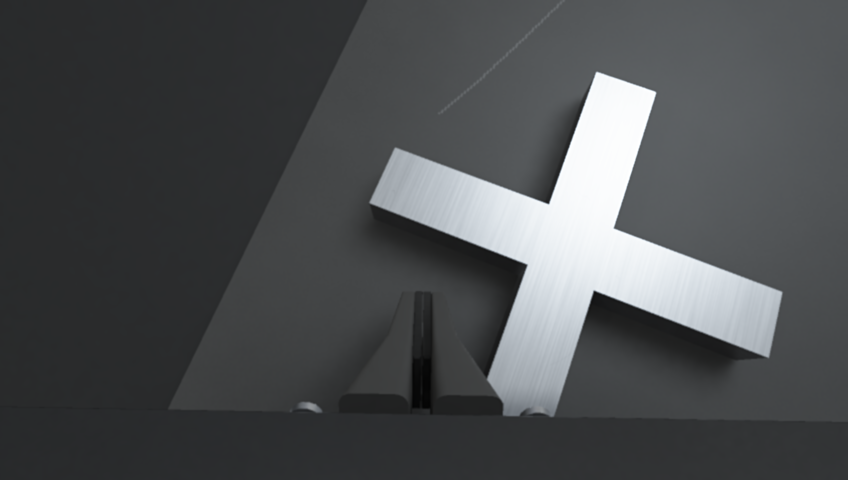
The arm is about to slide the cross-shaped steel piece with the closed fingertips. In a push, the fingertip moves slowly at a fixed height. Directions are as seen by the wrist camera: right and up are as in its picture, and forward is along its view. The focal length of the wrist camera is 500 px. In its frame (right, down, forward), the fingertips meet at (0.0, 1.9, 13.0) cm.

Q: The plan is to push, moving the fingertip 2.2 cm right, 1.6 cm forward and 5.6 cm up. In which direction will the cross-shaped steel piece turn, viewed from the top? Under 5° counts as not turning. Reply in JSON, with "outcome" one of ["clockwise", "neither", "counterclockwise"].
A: {"outcome": "clockwise"}

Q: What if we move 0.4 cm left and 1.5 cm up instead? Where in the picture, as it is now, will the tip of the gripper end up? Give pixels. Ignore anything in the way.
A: (407, 256)

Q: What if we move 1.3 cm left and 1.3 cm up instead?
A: (373, 264)

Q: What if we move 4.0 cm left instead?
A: (270, 314)

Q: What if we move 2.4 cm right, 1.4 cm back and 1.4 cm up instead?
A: (524, 261)
